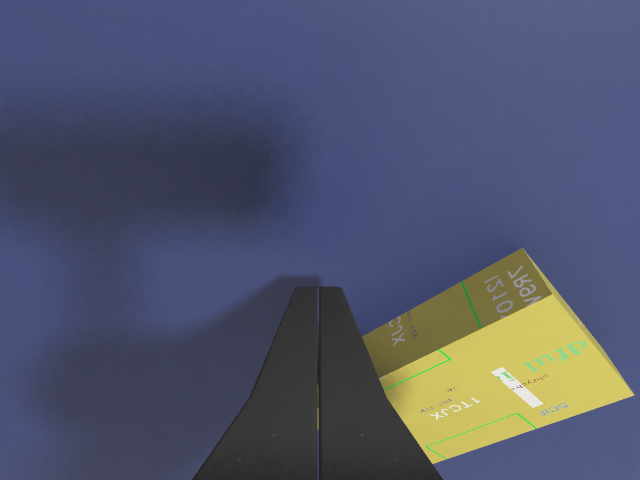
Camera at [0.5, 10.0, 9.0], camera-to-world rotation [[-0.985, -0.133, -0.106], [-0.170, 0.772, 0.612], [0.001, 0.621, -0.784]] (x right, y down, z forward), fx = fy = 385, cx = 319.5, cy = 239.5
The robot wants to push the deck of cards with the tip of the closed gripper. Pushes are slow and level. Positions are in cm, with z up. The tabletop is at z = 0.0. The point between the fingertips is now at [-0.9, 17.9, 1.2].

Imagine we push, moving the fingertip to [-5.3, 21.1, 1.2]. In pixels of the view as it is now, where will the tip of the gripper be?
[427, 370]

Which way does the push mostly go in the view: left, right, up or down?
right

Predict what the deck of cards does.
It slides along with almost no turn.
